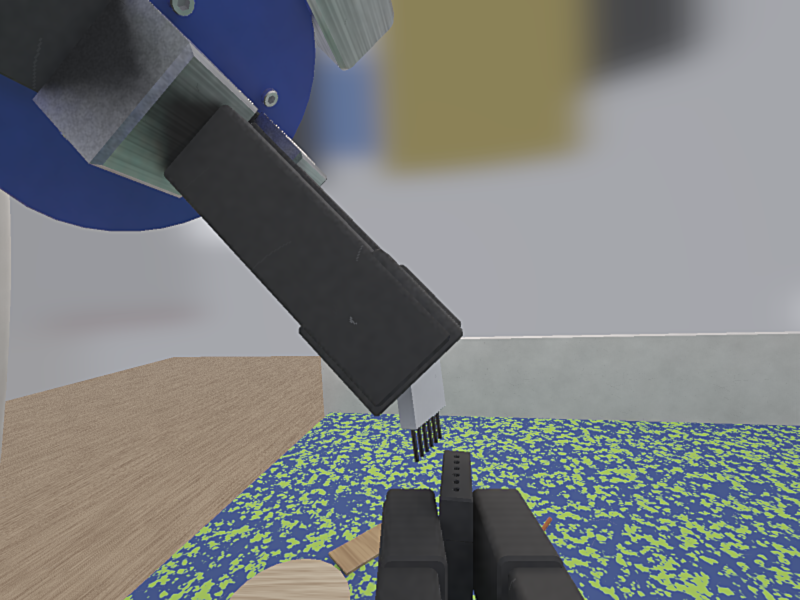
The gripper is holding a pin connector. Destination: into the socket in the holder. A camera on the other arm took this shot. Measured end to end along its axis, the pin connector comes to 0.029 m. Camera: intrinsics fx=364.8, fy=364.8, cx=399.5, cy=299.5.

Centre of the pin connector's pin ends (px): (429,449)
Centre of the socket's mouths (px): (456,471)
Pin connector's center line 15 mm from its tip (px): (420,380)
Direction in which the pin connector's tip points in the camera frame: [0.13, 0.99, -0.03]
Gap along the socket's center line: 0.28 cm
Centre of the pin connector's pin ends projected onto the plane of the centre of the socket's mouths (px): (429,461)
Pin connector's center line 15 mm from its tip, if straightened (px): (428,381)
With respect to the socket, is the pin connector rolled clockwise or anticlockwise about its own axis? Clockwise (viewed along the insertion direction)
Clockwise
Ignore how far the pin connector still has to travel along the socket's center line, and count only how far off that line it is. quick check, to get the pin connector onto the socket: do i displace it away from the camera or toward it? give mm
toward the camera, 3.5 mm
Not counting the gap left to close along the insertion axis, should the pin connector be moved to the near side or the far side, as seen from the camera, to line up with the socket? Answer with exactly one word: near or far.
near
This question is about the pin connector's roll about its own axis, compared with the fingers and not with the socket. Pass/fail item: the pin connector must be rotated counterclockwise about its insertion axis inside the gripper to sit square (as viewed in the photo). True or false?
True
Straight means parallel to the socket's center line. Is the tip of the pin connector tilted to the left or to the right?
The tip is tilted to the right.
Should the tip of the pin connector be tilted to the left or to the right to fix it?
The tip should be tilted to the left.
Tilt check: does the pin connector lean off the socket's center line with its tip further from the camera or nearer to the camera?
Nearer
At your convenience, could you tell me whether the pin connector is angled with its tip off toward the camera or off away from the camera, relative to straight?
Toward
